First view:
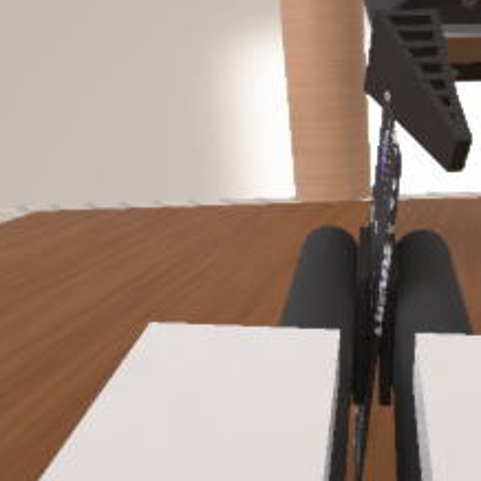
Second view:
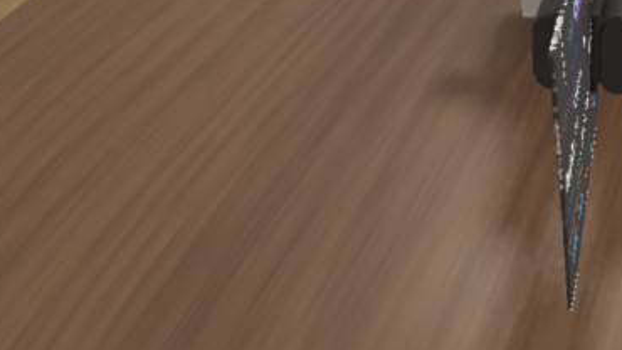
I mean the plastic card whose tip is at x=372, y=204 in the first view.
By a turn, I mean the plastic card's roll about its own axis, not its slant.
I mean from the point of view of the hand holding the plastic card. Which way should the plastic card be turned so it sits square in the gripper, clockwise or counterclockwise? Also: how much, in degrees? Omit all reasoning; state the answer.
4.2° counterclockwise
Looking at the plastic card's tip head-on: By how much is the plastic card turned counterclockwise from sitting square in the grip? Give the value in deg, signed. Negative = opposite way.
+4.2
